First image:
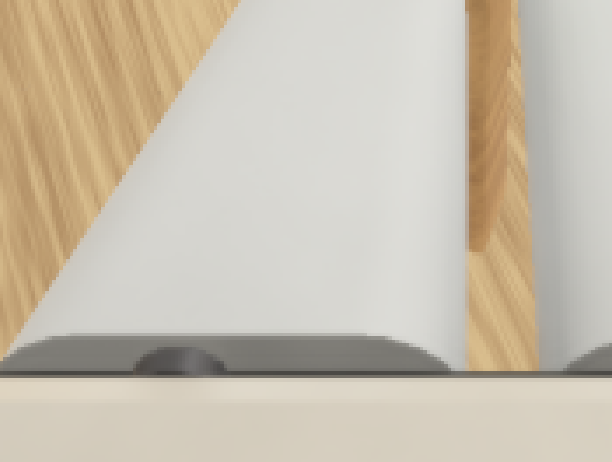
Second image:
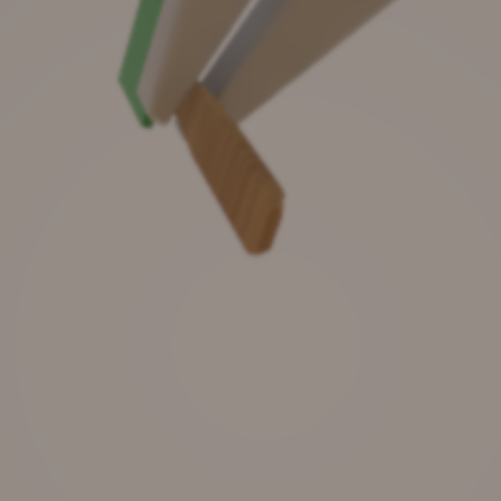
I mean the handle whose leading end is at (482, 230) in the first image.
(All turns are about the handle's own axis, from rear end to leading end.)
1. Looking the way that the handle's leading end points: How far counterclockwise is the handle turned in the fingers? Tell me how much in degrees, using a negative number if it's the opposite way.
-18
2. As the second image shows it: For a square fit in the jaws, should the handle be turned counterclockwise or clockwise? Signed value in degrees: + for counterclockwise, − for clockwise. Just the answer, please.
-18
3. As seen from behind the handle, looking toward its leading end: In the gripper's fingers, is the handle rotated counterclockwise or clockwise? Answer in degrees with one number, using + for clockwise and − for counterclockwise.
+18
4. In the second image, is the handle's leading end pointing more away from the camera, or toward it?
toward
